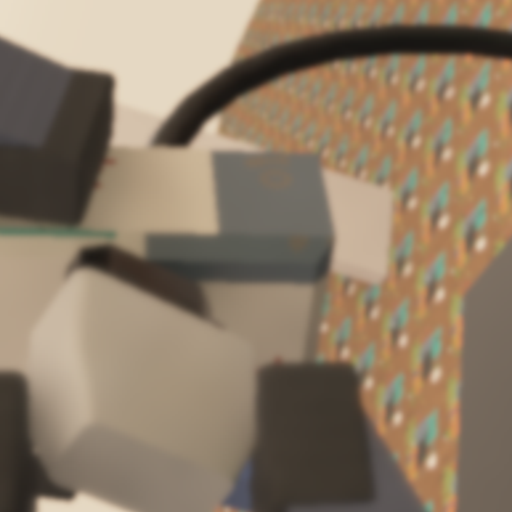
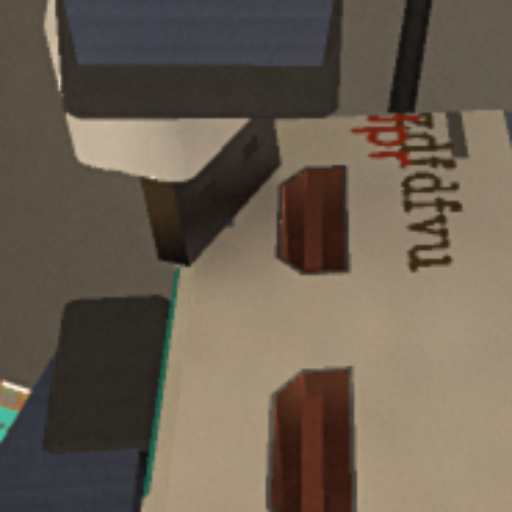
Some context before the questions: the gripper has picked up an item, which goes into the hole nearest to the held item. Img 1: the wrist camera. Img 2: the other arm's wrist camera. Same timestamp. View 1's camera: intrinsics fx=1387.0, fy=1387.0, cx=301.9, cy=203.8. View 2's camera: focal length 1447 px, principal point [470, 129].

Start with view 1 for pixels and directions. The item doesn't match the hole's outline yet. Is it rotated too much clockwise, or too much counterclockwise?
It's rotated too much clockwise.
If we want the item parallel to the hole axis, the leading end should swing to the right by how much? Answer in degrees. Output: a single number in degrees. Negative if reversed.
-1
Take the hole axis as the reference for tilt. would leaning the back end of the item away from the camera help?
yes
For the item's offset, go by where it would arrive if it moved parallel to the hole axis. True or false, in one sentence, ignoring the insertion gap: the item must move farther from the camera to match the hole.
True, it must move farther from the camera.
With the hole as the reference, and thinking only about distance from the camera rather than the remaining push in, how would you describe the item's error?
Closer to the camera than the target
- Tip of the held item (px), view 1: [145, 280]
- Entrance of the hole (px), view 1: [146, 330]
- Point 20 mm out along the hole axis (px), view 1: [150, 486]
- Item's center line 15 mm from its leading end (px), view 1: [143, 385]
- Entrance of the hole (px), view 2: [312, 218]
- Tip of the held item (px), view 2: [213, 210]
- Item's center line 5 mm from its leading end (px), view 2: [203, 157]
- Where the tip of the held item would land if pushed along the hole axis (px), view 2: [215, 227]
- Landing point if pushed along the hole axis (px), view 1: [144, 269]
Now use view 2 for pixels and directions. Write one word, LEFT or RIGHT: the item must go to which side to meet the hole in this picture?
RIGHT
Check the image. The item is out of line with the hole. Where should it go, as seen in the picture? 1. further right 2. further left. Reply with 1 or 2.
1
